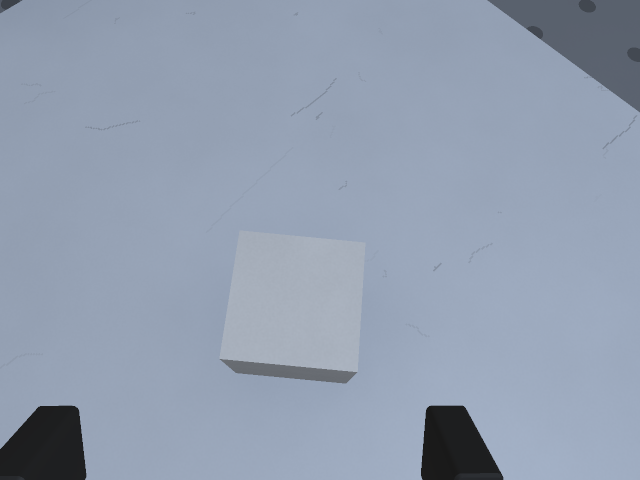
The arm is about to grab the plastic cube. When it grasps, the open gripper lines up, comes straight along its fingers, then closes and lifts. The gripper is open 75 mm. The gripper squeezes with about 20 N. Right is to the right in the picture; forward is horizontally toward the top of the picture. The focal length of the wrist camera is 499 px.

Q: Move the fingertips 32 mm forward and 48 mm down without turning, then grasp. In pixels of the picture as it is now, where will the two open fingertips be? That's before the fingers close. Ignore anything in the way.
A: [157, 334] and [381, 335]

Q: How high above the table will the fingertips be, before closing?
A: 10 mm

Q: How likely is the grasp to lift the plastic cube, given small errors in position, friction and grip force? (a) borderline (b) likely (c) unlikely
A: b

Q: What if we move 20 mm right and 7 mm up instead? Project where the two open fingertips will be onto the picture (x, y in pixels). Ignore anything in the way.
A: [168, 443] and [524, 442]

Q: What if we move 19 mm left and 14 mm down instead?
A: [29, 441] and [336, 440]

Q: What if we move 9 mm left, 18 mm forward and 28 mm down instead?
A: [102, 370] and [365, 371]
